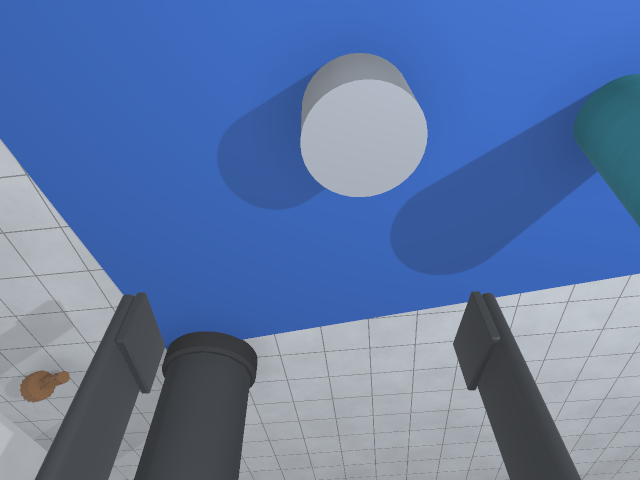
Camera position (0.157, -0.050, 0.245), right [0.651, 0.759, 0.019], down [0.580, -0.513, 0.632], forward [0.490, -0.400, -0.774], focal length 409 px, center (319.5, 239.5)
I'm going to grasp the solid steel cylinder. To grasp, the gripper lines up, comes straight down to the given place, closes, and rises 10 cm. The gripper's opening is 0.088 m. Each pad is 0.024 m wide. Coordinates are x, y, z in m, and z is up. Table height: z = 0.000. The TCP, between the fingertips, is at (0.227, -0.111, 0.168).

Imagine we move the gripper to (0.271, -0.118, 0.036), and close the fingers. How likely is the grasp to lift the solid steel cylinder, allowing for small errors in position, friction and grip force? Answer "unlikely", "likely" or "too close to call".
unlikely

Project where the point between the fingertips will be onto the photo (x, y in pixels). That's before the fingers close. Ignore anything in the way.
(350, 187)
